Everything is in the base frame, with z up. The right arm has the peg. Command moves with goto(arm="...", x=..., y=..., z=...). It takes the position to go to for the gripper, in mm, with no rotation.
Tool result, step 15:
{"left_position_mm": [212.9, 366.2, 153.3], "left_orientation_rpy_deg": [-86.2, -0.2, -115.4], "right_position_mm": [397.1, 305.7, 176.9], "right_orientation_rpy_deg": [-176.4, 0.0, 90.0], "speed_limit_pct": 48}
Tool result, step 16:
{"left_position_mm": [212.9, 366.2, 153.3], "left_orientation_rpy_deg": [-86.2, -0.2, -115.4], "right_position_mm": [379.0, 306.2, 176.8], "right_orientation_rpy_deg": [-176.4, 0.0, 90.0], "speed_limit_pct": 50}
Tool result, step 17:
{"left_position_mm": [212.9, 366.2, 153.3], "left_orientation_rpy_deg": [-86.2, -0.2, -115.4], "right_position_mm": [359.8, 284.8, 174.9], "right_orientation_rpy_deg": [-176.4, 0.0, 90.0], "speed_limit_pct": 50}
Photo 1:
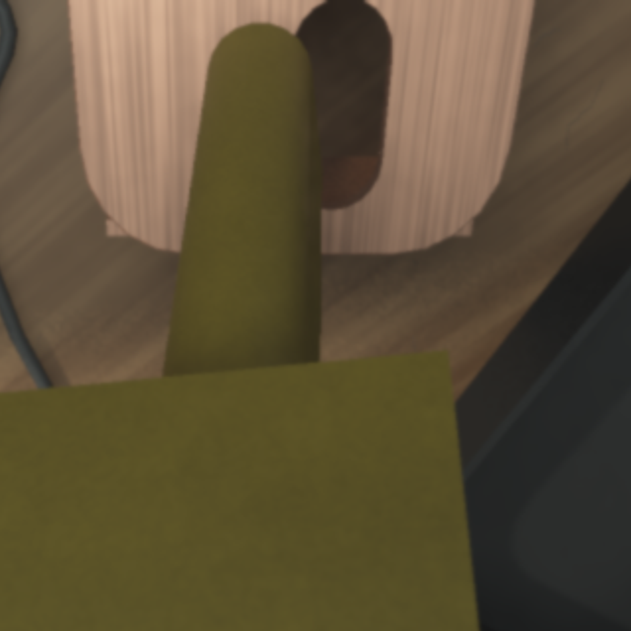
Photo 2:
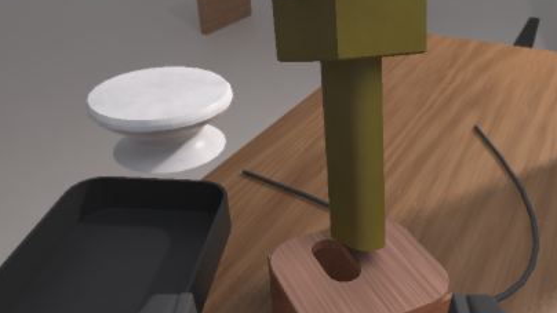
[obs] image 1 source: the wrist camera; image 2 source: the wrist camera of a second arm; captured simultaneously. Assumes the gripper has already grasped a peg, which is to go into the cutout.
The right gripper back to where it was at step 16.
goto(arm="right", x=379.0, y=306.2, z=176.8)
